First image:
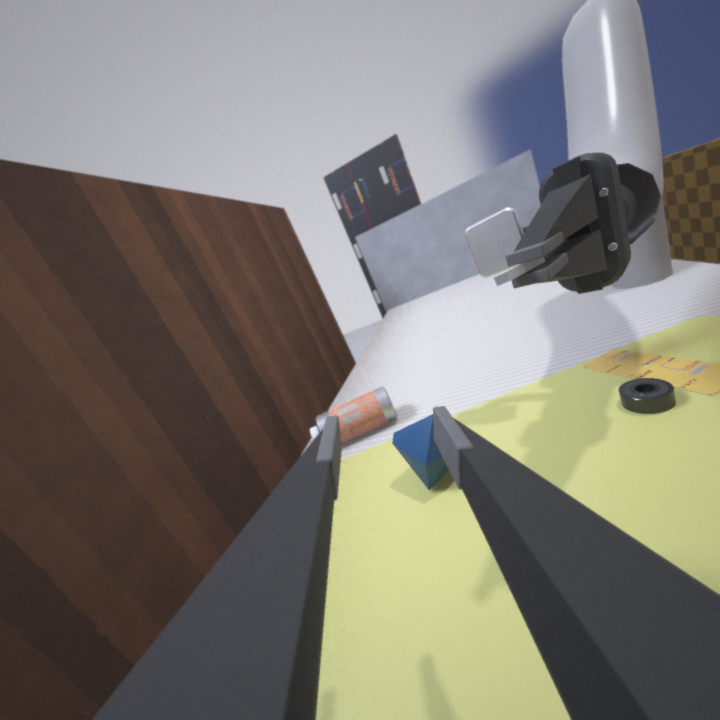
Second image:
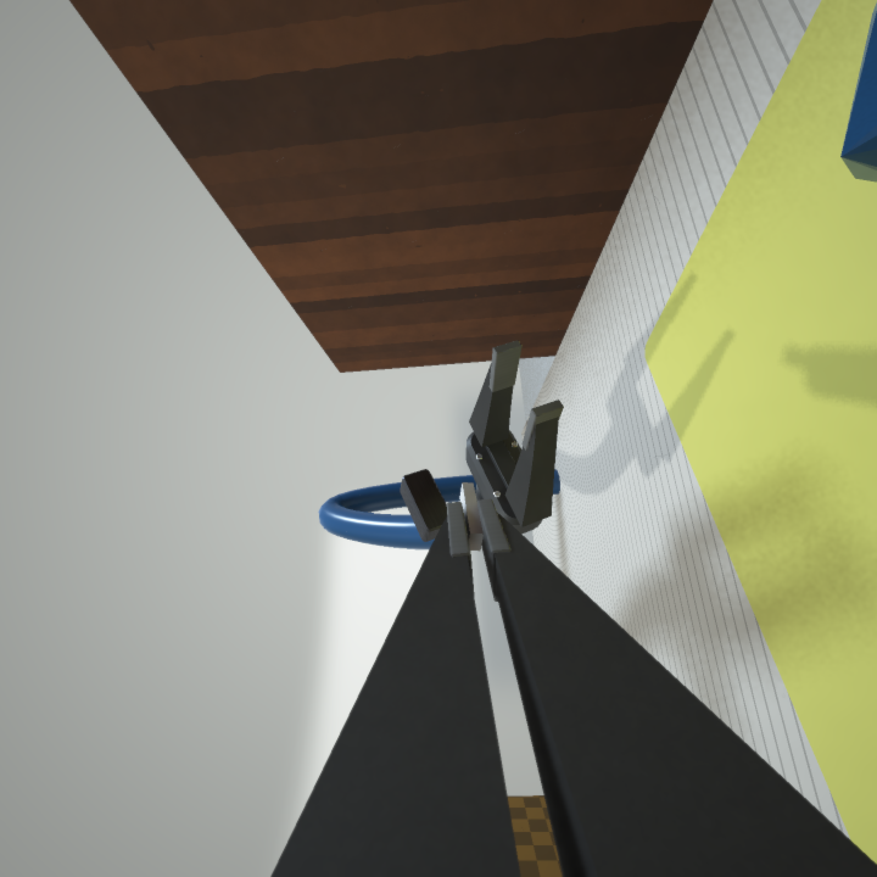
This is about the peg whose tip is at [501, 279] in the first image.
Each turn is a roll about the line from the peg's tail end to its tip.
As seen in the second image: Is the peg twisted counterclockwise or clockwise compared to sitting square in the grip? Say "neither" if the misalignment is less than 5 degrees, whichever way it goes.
clockwise

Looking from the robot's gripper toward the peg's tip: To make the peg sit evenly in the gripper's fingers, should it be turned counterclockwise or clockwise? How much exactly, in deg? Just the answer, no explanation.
counterclockwise, 11 degrees
